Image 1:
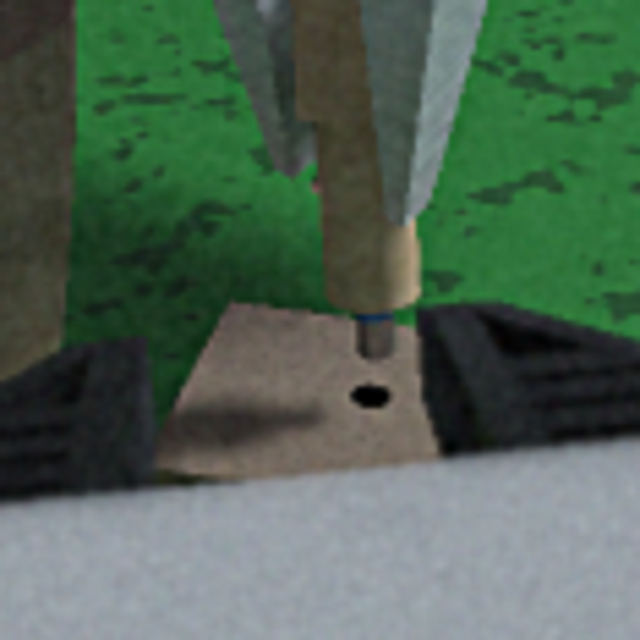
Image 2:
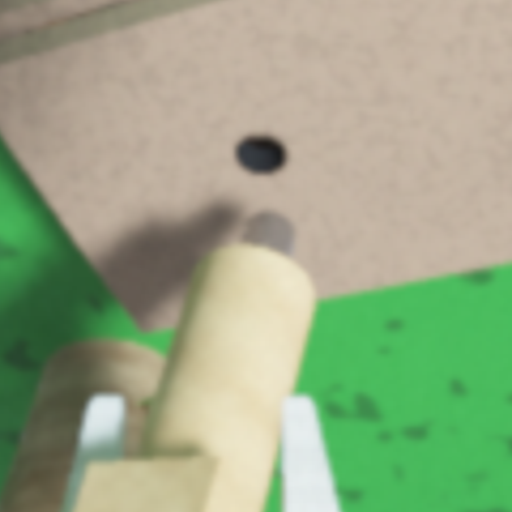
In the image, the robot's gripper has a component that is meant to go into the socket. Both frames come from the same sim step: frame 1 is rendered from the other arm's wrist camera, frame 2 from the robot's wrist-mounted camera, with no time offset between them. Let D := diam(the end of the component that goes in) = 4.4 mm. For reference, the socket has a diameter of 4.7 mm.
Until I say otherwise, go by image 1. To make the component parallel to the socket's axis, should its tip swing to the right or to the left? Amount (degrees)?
left, 5 degrees

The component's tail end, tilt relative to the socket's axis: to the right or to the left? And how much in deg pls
left, 5 degrees

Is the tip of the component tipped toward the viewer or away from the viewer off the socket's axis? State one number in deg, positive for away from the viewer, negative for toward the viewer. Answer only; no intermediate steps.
-5

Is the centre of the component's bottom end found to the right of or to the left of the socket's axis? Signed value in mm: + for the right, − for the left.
0.5
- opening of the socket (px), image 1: (371, 396)
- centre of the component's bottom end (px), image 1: (377, 351)
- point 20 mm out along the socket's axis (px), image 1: (377, 237)
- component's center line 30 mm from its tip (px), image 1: (359, 85)
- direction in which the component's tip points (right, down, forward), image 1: [0.11, 0.89, 0.45]
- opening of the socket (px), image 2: (261, 154)
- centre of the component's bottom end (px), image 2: (271, 229)
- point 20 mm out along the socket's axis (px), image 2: (239, 337)
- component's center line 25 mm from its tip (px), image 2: (200, 471)
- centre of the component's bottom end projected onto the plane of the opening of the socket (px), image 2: (278, 168)
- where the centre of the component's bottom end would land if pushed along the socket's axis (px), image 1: (374, 406)
